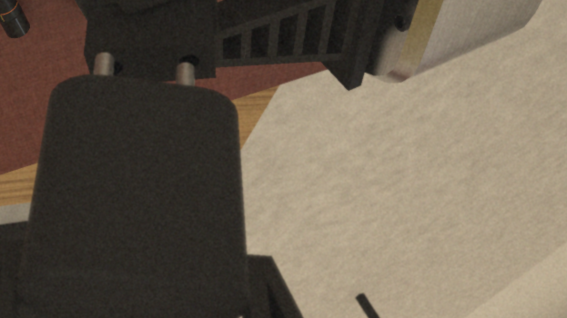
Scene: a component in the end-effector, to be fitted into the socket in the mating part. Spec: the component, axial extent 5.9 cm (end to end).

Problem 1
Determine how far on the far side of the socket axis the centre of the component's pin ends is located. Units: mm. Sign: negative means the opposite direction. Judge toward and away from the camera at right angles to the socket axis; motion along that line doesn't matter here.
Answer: -6.7
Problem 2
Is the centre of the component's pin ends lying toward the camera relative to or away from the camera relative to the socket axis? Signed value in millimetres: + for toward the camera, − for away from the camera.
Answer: 6.7
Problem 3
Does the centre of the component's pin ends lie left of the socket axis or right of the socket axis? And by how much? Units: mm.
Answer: left, 1.4 mm
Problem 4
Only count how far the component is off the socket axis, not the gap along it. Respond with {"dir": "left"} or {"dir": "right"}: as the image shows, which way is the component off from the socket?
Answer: {"dir": "left"}
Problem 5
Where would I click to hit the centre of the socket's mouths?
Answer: [150, 65]
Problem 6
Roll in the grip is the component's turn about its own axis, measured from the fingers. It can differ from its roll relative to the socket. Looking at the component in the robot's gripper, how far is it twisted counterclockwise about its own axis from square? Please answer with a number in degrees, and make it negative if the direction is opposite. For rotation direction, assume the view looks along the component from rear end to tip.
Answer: -5
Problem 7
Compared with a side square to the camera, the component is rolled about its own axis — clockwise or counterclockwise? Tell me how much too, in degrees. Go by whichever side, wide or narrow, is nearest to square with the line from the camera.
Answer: clockwise, 6°
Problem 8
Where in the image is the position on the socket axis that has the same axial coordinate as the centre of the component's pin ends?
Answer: [150, 81]
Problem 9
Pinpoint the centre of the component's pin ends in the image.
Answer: [145, 62]
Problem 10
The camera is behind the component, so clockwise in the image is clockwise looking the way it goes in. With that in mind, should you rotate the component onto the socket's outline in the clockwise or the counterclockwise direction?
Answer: Rotate it in the counterclockwise direction.
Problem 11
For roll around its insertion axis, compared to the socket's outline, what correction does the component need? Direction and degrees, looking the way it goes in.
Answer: Counterclockwise 16°
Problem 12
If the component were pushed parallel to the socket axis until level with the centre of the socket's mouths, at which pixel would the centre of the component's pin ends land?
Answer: [145, 46]
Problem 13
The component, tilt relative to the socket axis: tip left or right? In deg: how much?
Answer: right, 1°
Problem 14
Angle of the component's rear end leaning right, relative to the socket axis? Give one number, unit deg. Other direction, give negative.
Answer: -1
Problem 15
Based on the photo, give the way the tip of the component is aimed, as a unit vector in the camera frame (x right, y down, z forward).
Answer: [0.05, -0.81, 0.59]
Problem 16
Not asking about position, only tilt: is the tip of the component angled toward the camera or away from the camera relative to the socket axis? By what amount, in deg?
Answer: toward, 1°
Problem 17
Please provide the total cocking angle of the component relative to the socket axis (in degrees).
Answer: 1°
